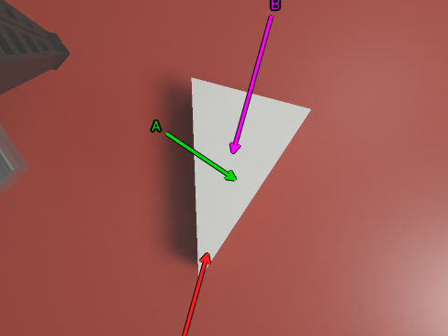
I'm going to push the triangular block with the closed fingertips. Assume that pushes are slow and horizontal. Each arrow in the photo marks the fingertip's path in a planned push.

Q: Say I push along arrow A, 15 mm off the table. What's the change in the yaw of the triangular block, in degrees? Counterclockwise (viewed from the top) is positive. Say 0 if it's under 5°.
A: 27
